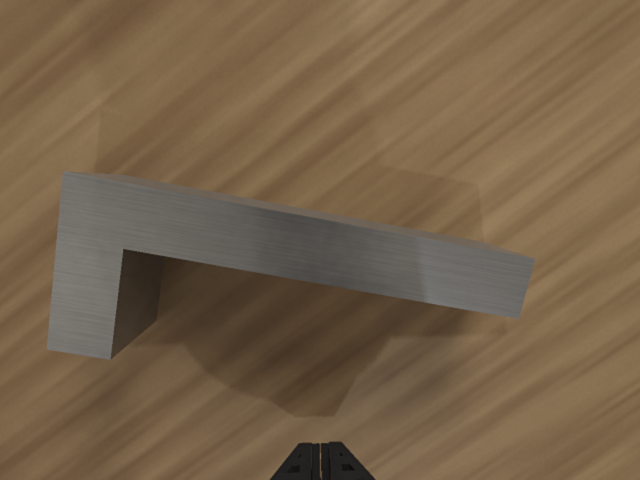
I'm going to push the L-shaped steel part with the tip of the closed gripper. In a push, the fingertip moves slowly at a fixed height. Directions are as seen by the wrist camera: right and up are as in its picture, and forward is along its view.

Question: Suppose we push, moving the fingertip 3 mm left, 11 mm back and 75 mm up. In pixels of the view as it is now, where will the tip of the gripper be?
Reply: [309, 198]

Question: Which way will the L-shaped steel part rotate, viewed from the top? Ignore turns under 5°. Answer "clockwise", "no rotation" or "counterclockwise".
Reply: counterclockwise
